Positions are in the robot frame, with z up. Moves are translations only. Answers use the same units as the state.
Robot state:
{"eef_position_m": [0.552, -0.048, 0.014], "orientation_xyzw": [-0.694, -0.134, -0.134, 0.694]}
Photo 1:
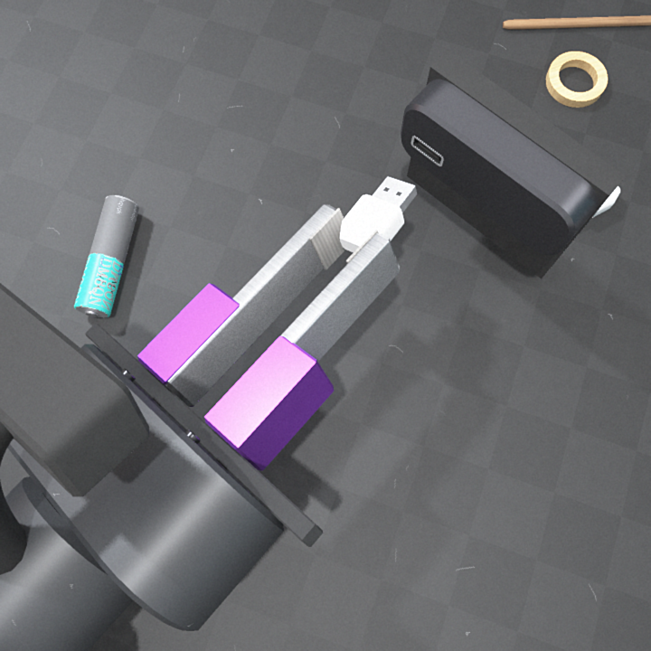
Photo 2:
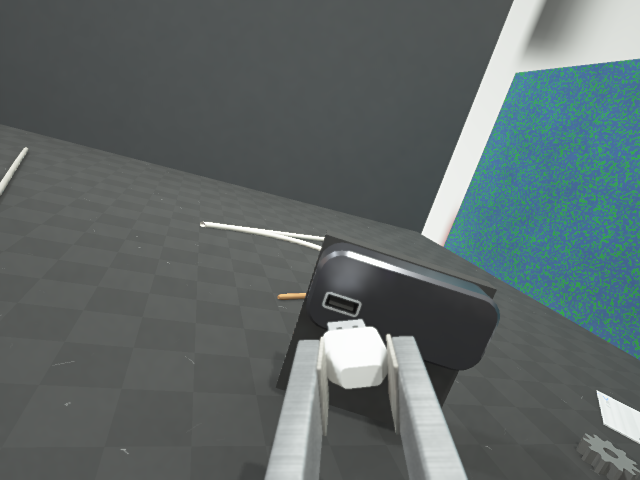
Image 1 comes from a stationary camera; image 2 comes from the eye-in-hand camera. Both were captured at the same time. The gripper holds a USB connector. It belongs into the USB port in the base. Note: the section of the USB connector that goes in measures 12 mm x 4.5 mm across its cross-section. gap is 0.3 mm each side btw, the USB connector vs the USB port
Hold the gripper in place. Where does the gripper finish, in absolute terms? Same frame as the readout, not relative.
[0.552, -0.048, 0.014]
